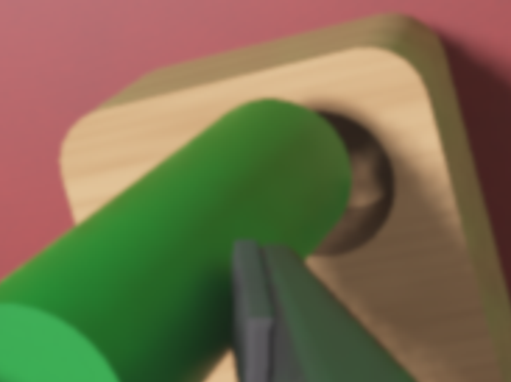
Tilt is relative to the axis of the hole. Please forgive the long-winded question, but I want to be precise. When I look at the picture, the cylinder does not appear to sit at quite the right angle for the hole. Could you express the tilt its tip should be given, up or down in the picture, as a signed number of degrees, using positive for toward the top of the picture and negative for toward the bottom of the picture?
-3°
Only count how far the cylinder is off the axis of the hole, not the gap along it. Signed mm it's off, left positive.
3.6 mm
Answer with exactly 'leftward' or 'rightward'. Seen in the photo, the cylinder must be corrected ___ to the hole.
rightward
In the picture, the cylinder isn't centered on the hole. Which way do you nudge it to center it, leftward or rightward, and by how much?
Rightward, 3.6 mm
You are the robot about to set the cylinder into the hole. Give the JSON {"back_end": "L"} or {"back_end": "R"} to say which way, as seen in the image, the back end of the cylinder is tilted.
{"back_end": "L"}
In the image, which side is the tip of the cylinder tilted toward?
Right
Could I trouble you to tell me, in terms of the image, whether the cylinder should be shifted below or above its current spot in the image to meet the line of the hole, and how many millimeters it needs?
Below, 3.4 mm
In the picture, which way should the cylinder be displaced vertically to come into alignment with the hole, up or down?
Down
